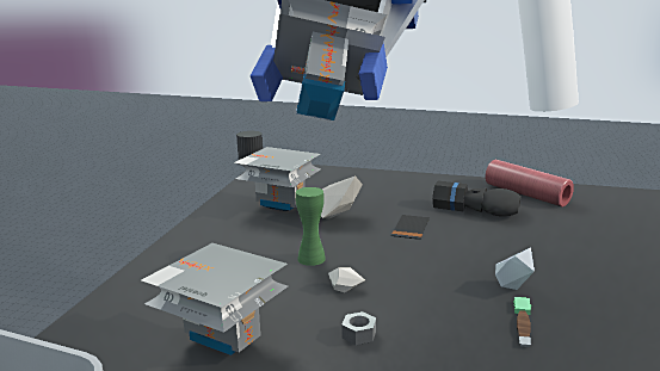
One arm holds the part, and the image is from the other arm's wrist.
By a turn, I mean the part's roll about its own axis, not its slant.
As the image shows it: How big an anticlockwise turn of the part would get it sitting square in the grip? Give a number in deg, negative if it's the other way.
25
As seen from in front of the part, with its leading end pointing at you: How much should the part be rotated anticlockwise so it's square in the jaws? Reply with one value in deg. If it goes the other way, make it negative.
25
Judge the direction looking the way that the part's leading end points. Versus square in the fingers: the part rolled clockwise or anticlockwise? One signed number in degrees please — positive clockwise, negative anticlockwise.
-25
